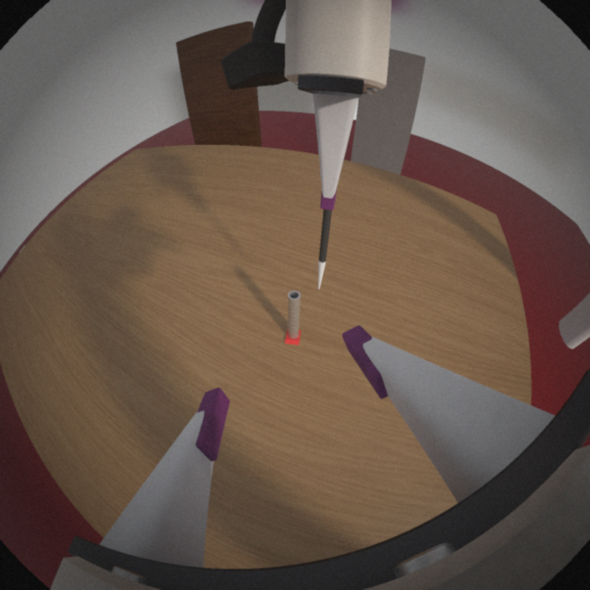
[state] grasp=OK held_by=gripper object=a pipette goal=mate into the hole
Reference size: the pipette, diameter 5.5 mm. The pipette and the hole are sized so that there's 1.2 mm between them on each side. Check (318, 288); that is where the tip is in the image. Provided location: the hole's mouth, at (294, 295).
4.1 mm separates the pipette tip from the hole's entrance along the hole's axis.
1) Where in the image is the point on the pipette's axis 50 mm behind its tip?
(324, 237)
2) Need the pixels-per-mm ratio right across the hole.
1.2
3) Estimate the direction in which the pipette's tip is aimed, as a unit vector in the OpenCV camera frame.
[-0.02, 0.69, 0.72]
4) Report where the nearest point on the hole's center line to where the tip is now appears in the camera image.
(294, 291)
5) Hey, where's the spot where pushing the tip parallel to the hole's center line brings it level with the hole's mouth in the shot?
(318, 292)
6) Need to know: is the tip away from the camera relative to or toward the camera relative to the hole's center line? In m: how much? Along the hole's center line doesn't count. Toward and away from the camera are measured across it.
away, 0.006 m
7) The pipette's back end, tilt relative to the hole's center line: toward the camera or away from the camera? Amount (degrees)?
0 degrees
